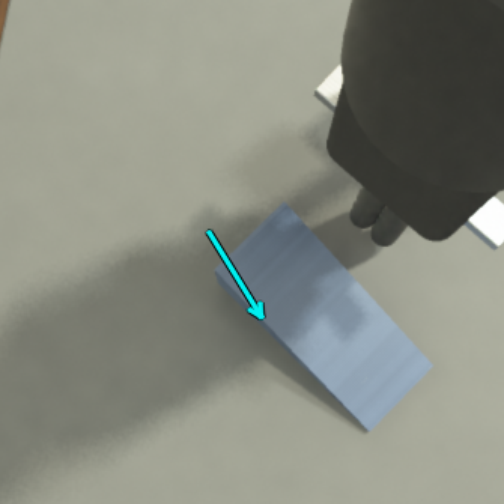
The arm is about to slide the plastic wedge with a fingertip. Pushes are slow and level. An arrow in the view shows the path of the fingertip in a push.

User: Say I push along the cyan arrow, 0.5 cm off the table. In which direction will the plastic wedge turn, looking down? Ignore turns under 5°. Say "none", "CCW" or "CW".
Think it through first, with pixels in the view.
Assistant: The push goes from (209, 232) to (261, 316).
In the view, it goes mostly down.
The center of mass is at (305, 300).
The push's line passes left of the center of mass.
Pushing down, left of the center of mass, turns it counterclockwise.
Answer: CCW
